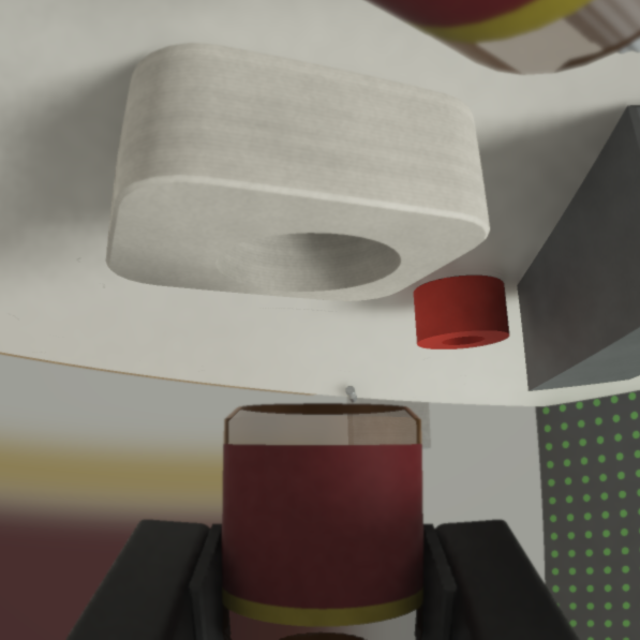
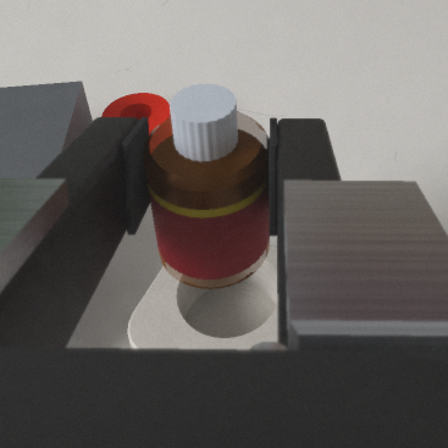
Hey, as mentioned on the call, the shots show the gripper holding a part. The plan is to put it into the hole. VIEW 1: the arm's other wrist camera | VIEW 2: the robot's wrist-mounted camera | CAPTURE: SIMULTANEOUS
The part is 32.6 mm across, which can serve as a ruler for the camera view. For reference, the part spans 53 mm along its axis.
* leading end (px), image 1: (322, 409)
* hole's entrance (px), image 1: (308, 266)
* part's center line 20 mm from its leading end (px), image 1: (322, 528)
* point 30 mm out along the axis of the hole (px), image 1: (312, 431)
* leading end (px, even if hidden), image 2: (215, 245)
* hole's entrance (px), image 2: (228, 289)
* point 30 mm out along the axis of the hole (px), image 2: (221, 228)
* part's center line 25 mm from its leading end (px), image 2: (210, 184)
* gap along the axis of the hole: 26.5 mm
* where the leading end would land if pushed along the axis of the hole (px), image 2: (221, 299)
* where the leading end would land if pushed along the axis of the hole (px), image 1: (318, 259)
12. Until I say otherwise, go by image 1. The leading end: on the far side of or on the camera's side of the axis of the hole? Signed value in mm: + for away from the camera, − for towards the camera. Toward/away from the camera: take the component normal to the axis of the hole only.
-3.6
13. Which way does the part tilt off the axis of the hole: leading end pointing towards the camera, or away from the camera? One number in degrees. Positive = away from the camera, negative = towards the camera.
-1.0
